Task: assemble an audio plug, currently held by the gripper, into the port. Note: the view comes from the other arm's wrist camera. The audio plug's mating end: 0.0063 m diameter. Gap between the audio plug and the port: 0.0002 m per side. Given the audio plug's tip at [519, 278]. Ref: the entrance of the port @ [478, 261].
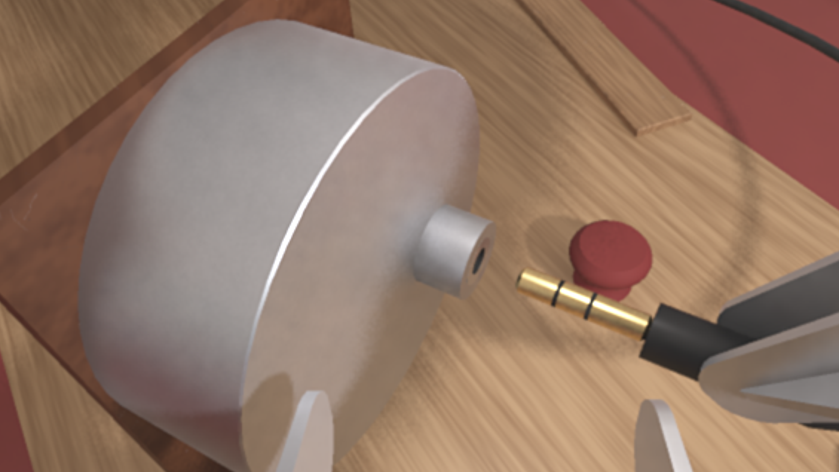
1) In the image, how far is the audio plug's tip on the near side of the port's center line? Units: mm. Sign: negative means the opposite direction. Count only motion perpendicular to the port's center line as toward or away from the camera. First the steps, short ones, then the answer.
Tip at [519, 278], port at [478, 261]
Gap along the axis ≈ 10.3 mm
Pushed straight in, it lands at [478, 261]
Its miss has a component of 0.1 px to the far side
Scale that way ≈ 1.01 px/mm
Offset = 0.1 / 1.01 = 0.1 mm
Answer: -0.1
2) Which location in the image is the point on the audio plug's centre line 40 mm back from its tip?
[696, 348]
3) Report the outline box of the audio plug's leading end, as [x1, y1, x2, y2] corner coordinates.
[515, 269, 523, 287]
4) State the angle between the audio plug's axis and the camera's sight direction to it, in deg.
80 degrees
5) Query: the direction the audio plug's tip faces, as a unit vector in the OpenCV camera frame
[-0.88, -0.35, 0.33]
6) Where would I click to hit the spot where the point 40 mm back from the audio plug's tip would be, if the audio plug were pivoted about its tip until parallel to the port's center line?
[696, 349]
